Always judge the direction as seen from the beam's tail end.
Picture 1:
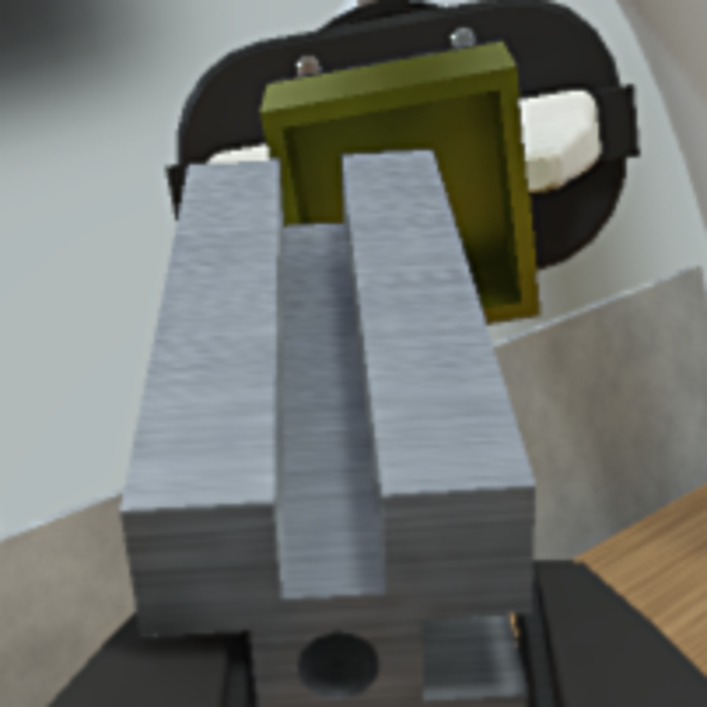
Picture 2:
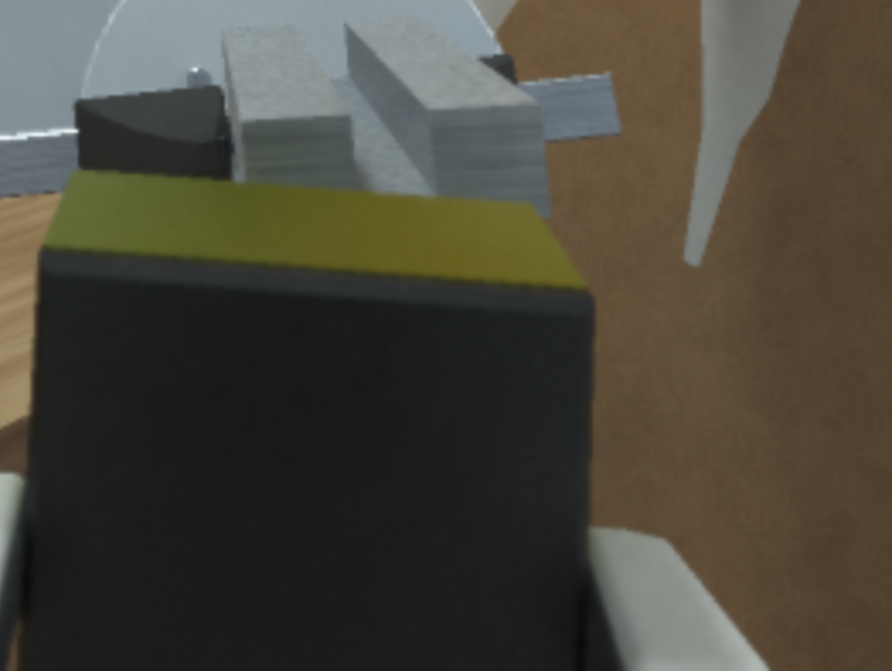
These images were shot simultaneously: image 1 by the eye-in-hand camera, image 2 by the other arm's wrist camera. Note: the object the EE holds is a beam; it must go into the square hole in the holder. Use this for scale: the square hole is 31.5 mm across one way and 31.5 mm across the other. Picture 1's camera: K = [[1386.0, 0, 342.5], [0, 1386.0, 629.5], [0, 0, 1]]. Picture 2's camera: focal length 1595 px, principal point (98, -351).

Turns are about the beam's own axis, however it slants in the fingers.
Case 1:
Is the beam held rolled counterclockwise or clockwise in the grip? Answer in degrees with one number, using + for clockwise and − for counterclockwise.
-3
